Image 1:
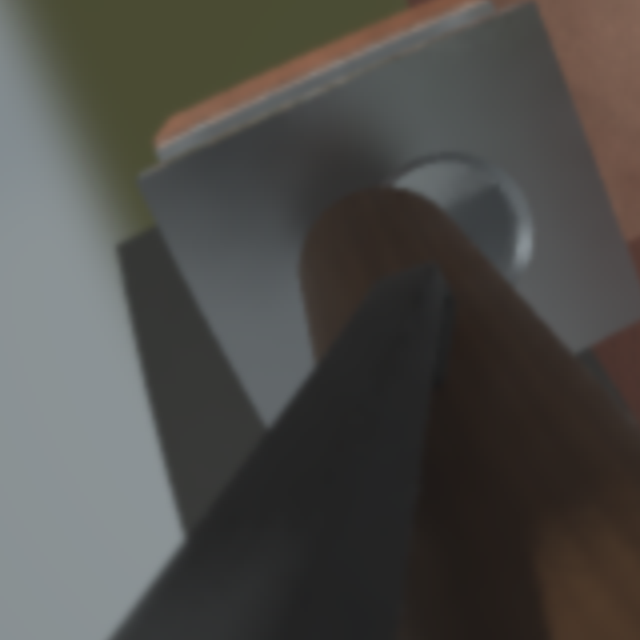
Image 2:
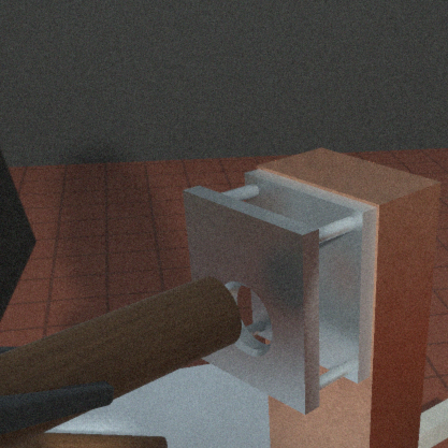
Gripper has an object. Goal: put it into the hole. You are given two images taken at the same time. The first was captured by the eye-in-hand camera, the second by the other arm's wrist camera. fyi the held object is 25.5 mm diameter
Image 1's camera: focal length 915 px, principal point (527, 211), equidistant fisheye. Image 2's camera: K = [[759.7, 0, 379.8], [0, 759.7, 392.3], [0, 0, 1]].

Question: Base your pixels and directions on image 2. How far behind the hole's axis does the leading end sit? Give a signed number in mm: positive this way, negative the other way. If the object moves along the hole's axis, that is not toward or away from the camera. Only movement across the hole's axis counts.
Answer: -11.4
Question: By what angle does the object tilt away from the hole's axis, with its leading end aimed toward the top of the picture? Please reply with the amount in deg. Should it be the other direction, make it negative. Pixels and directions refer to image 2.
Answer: 0
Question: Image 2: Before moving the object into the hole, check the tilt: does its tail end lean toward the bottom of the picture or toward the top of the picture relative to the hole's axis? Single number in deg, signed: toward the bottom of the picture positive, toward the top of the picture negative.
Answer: 0
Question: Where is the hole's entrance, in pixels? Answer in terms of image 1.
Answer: (447, 240)
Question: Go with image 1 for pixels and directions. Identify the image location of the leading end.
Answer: (383, 269)
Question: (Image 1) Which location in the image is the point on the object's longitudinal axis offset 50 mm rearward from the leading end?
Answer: (455, 414)
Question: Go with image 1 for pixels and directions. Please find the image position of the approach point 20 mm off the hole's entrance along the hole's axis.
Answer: (474, 274)
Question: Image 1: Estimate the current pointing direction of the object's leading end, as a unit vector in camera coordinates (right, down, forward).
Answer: [-0.29, -0.23, 0.93]
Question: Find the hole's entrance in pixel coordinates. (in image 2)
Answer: (244, 319)
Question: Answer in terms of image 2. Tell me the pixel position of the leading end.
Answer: (217, 310)
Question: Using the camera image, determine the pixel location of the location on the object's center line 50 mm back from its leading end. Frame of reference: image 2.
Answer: (91, 364)
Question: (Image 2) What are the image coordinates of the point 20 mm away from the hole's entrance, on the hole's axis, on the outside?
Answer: (203, 338)
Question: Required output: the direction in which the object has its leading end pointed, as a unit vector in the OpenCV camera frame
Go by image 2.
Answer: [0.64, -0.40, 0.65]
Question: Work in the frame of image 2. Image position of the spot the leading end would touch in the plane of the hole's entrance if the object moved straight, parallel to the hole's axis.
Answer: (253, 295)
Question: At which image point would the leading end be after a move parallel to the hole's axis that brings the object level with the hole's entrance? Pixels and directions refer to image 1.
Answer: (370, 240)
